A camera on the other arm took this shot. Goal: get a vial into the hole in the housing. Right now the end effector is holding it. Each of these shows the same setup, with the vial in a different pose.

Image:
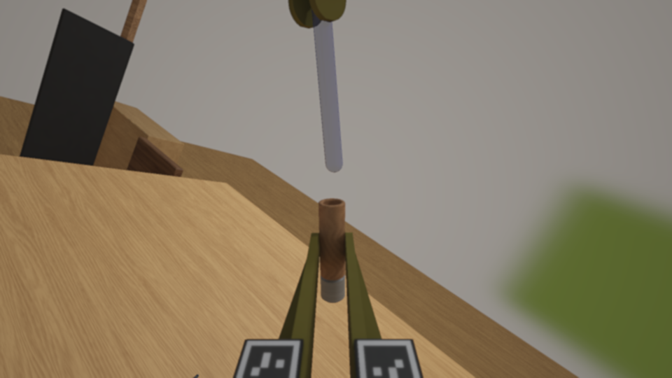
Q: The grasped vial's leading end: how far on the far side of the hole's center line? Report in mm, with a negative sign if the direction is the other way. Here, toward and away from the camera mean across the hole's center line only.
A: -0.2
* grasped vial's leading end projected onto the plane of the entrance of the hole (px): (335, 202)

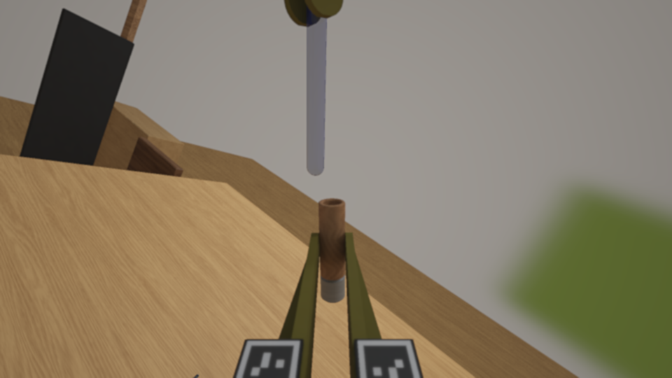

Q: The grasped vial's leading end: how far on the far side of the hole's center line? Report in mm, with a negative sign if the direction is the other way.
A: 0.6
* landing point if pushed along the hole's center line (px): (316, 201)

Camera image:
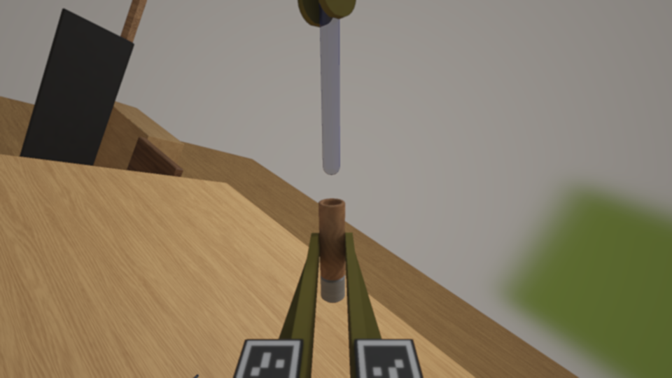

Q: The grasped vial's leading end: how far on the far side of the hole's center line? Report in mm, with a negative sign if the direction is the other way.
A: 0.0
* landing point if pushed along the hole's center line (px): (331, 201)

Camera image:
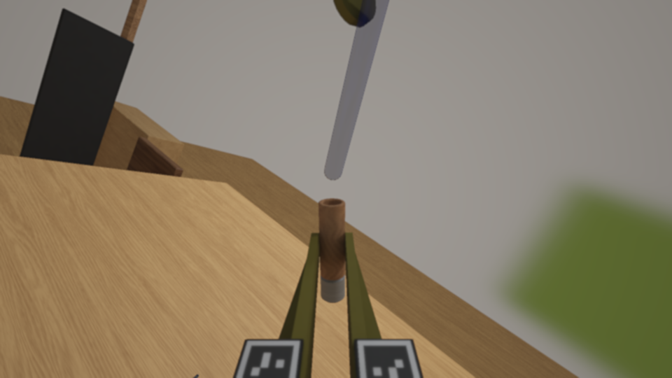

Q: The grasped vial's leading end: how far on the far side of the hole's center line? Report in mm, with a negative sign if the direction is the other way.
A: -5.3
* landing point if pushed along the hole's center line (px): (331, 205)

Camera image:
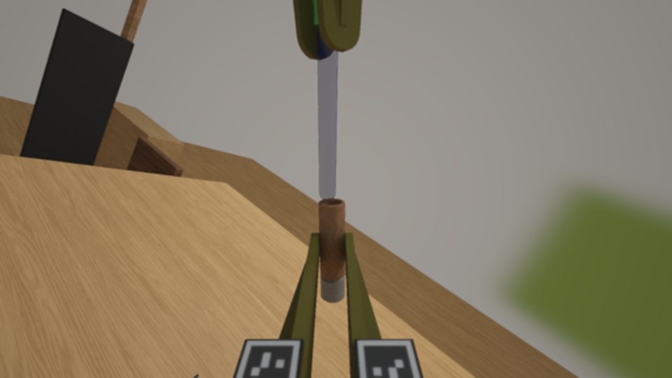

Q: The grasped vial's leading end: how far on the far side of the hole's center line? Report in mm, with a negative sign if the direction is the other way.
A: 2.5
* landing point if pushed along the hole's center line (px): (327, 200)

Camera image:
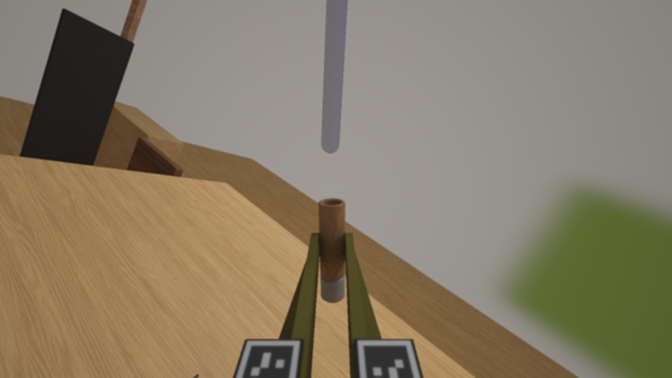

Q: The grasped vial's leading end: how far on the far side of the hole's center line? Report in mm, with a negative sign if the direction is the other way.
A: -1.3
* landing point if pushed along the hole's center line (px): (330, 202)

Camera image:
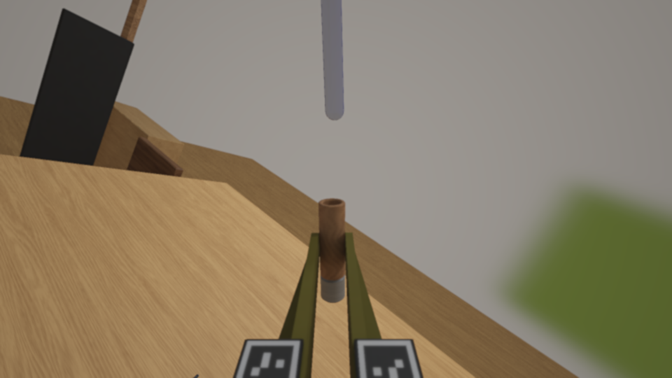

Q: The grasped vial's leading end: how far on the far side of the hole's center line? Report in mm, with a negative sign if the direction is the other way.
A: -3.2
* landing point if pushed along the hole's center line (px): (335, 203)

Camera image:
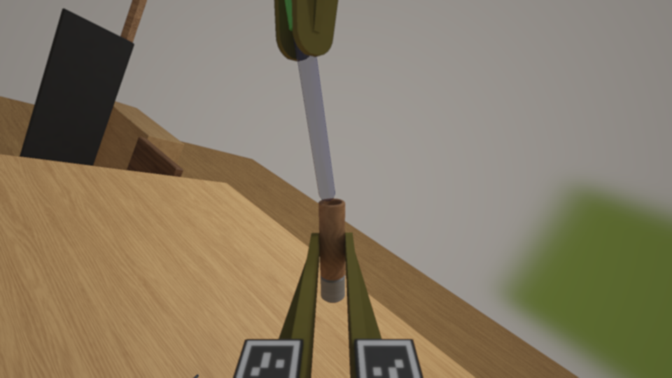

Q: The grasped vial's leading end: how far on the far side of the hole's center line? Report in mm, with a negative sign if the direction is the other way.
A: 1.2
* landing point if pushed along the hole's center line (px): (328, 201)
